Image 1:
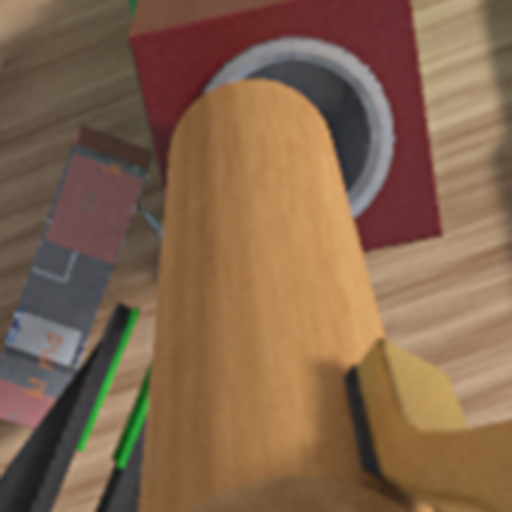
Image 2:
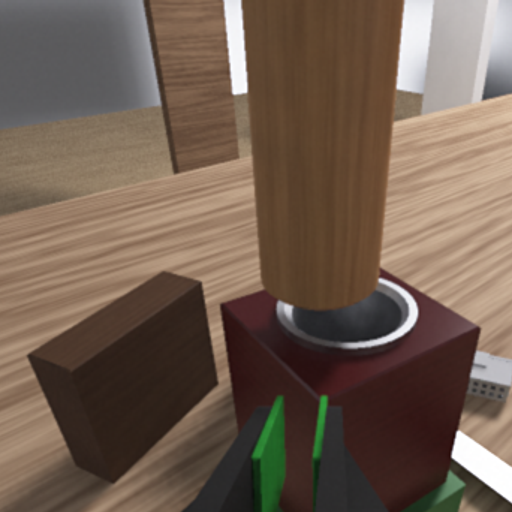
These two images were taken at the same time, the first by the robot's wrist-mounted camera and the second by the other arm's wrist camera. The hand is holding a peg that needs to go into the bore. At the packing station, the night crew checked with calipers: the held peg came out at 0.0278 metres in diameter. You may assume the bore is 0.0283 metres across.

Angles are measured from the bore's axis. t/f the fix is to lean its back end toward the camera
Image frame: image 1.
true
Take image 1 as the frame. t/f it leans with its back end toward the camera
false
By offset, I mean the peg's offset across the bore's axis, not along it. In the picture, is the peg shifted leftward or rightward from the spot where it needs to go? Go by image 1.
It's shifted leftward.
